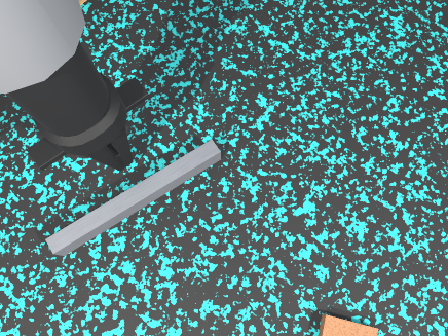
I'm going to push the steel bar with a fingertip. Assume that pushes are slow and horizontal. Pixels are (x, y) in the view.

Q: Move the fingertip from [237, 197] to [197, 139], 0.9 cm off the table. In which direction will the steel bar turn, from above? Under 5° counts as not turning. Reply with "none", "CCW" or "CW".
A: CCW
